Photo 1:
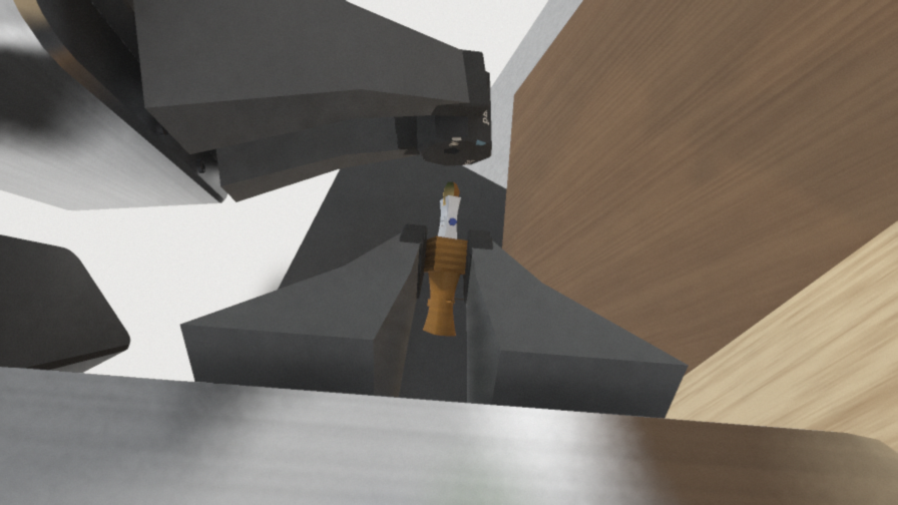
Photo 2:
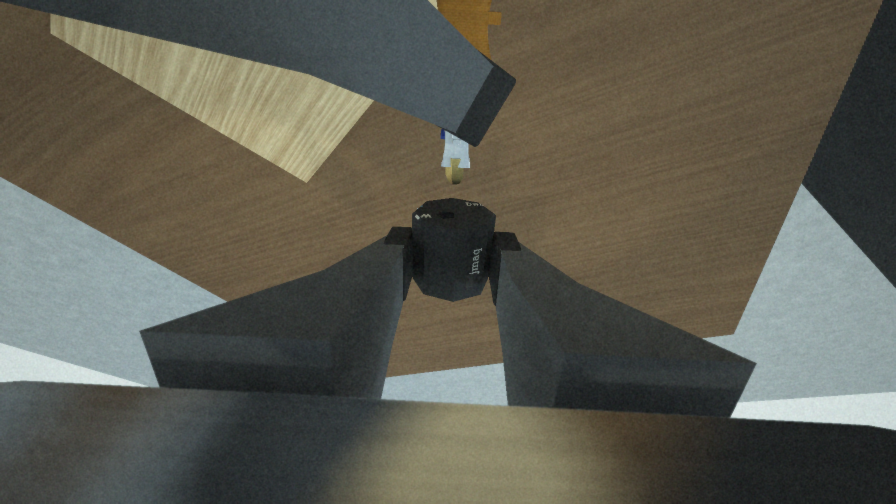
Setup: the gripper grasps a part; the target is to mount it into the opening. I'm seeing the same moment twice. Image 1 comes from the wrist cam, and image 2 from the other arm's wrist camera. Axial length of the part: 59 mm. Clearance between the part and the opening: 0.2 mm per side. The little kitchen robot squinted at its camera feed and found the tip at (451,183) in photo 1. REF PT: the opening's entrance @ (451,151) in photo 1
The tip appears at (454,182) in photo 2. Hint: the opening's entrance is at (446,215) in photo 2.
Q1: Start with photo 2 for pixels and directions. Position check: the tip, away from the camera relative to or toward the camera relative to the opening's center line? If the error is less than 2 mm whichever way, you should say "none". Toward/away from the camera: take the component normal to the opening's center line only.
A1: none
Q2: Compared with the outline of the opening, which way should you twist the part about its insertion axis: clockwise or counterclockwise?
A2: Twist it counterclockwise.
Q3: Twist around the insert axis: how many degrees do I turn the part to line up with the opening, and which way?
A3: 6°, counterclockwise
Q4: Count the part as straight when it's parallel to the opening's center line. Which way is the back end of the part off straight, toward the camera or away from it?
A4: Toward the camera, by 6°.
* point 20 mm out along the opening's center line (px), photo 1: (452,200)
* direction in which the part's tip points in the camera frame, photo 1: [0.08, -0.99, 0.12]
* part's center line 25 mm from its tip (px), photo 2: (458,107)
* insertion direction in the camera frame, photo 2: [-0.05, 0.87, 0.50]
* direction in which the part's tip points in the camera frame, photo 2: [-0.04, 0.81, 0.59]
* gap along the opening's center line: 12.4 mm
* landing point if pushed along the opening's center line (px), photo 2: (452,214)
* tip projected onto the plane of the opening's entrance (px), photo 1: (451,153)
